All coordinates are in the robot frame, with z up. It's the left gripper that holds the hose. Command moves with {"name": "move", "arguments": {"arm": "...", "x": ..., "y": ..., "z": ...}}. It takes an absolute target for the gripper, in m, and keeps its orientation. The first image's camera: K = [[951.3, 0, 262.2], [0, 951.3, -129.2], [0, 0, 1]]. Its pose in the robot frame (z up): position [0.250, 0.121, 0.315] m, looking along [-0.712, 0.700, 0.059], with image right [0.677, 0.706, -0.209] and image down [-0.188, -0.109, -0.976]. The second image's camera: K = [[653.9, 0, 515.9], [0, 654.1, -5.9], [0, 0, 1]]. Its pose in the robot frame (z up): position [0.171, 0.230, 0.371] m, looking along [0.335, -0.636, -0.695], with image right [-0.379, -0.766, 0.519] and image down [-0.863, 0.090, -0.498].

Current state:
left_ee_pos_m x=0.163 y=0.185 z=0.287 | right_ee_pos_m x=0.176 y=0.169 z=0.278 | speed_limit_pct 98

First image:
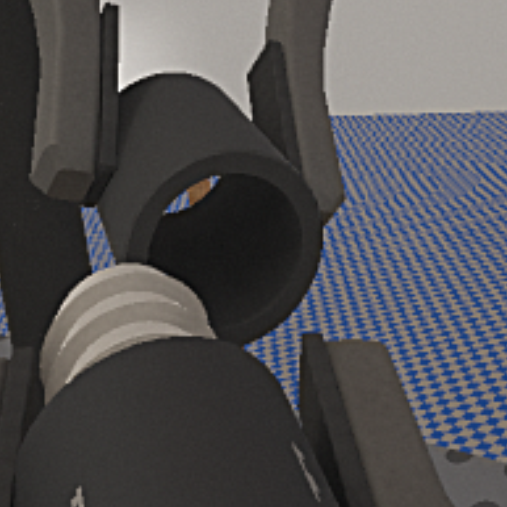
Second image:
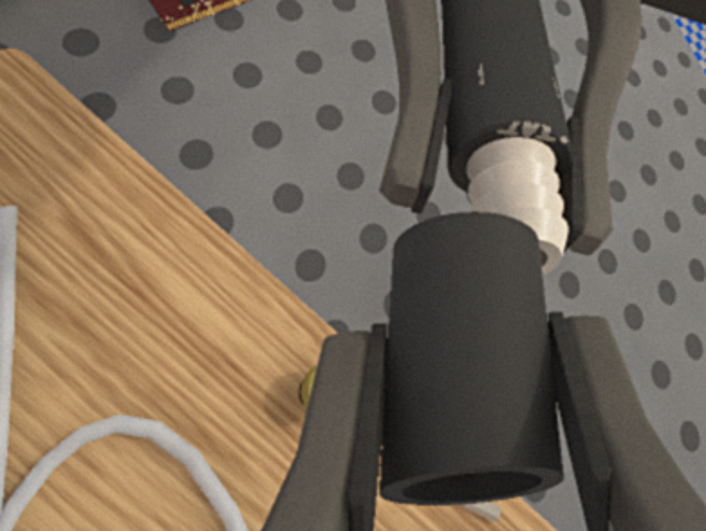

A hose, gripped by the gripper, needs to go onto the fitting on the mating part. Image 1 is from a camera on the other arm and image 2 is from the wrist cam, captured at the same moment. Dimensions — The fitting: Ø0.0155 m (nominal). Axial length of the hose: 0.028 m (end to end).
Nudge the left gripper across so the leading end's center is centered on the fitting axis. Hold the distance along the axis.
{"name": "move", "arguments": {"arm": "left", "x": 0.157, "y": 0.175, "z": 0.284}}

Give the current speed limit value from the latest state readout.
98%
